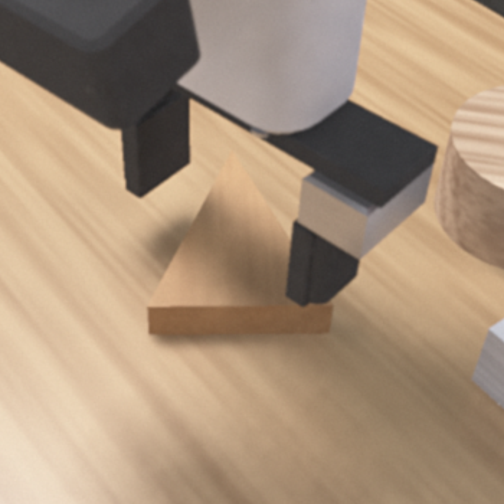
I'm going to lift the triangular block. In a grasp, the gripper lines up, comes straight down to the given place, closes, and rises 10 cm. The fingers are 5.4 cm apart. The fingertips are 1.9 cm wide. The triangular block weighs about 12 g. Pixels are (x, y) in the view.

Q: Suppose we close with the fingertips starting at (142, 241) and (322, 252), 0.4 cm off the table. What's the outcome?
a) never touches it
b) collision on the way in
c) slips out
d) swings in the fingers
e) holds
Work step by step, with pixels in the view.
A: Way in: clear.
The fingers overlap it by 0.8 cm from their tips.
Width at the pads: 3.4 cm
Once gripped, the pads press on it about 20° from head-on.
Weight: about 12 g
Center of mass: (236, 263), 0.8 cm horizontally from the middle of where it's gripped
The pads can hold that.
Answer: e
